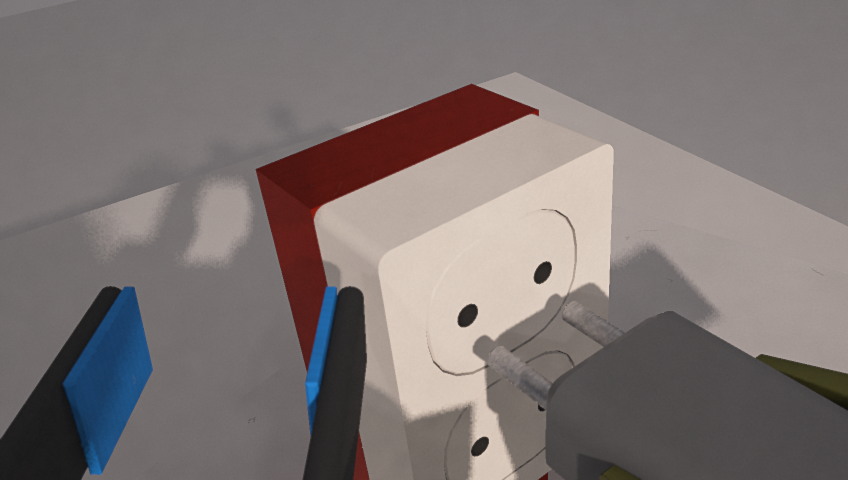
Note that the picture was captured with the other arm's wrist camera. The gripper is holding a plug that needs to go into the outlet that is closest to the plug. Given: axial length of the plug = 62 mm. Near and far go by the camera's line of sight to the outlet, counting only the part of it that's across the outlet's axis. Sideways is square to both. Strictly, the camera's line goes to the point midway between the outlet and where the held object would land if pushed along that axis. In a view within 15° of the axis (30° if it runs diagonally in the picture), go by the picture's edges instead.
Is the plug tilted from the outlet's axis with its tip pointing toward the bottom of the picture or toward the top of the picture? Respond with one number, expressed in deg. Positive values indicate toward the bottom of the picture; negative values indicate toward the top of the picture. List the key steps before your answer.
Tip at (532, 331)
30 mm back along its center line: (663, 423)
If it were straight, that would be at (662, 420)
The difference has a component of 1.6 px toward the bottom of the picture
At about 6.25 px/mm, that's 1.6 / 6.25 = 0.3 mm
Its back end leans asin(0.3 / 30) = 1° that way, so its tip points toward the top of the picture
Answer: -1
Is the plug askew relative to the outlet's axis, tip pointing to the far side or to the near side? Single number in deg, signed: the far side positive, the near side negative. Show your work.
If it were straight, the plug would be seen about 55° from end-on
It's seen about 57° from end-on
Its back end leans 57 - 55 = 2° to the far side, so its tip points to the near side
Answer: -2
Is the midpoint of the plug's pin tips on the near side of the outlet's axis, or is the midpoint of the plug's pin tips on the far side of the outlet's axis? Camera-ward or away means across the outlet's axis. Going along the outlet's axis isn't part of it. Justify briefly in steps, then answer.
Tip at (532, 331), outlet at (506, 293)
Gap along the axis ≈ 7.3 mm
Pushed straight in, it lands at (506, 314)
Its miss has a component of 11.5 px to the far side
Scale that way ≈ 3.18 px/mm
Offset = 11.5 / 3.18 = 3.6 mm
Answer: Far side
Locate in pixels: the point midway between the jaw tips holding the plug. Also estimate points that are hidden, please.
(679, 432)
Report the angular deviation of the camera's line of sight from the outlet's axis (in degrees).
52 degrees
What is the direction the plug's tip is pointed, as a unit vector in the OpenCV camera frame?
[-0.61, -0.41, 0.67]
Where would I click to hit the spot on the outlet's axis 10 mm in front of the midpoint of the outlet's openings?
(543, 317)
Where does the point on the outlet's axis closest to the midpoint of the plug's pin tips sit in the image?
(532, 310)
